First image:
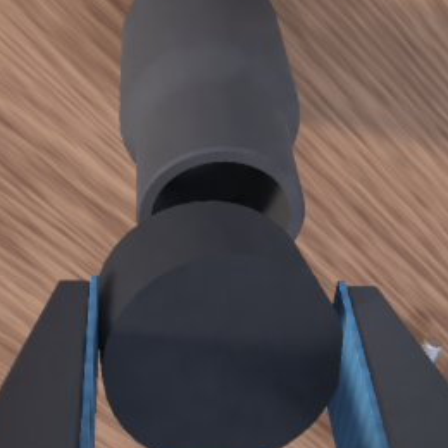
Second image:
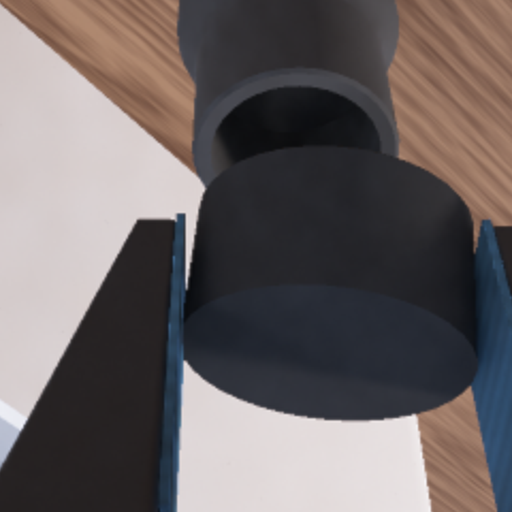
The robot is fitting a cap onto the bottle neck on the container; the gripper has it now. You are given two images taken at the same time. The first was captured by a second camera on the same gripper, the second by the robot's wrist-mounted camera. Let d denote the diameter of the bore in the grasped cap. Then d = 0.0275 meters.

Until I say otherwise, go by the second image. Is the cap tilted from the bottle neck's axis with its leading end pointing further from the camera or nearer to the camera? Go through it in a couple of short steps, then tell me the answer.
Leading end at [334, 224]
10 mm back along its center line: [329, 301]
If it were straight, that would be at [340, 288]
The difference has a component of 15.3 px further from the camera
At about 6.35 px/mm, that's 15.3 / 6.35 = 2.4 mm
Its tail end leans asin(2.4 / 10) = 14° that way, so its leading end points nearer to the camera
Answer: nearer
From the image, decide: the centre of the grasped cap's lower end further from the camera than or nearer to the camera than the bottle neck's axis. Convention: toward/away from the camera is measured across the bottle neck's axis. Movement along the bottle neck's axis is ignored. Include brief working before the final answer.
The second image: leading end at [334, 224], bottle neck at [295, 154]
The first image: leading end at [201, 299], bottle neck at [220, 217]
Let g be the gap along the axis, d the offset away from the second image's camera, and s the offset to the right in the second image
s ≈ 4.0 mm
In the second image it looks 8.4 mm out along the axis: 0.64 g + 0.77 d - 0.02 s = 8.4
In the first image it looks 11.6 mm out along the axis: 0.64 g - 0.77 d - 0.03 s = 11.6
Solving: g = 15.8 mm, d = -2.1 mm
Answer: nearer
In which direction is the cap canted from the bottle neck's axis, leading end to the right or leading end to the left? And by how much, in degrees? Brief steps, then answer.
Leading end at [334, 224]
10 mm back along its center line: [329, 301]
If it were straight, that would be at [340, 288]
The difference has a component of 12.4 px to the left
At about 9.12 px/mm, that's 12.4 / 9.12 = 1.4 mm
Its tail end leans asin(1.4 / 10) = 8° that way, so its leading end points to the right
Answer: right, 8 deg
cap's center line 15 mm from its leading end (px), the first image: [221, 357]
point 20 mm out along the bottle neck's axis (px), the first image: [230, 308]
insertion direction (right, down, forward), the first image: [0.02, -0.56, 0.83]
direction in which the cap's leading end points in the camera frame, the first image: [-0.09, -0.33, 0.94]
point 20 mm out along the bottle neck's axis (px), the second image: [303, 266]
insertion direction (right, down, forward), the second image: [0.02, -0.56, 0.83]
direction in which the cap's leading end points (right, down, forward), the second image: [0.12, -0.75, 0.65]
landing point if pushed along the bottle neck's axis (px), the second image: [325, 138]
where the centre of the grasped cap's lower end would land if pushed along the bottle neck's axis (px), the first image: [196, 230]
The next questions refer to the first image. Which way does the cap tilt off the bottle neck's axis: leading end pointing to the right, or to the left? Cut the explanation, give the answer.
left
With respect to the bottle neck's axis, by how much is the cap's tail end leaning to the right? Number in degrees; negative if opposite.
8
